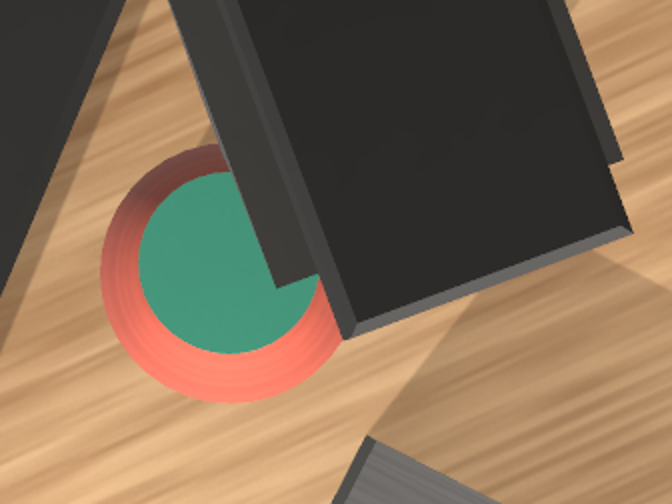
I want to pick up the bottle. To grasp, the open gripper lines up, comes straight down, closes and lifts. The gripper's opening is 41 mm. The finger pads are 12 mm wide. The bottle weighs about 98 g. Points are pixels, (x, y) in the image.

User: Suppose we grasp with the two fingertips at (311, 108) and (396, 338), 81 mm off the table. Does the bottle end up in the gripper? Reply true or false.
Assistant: false
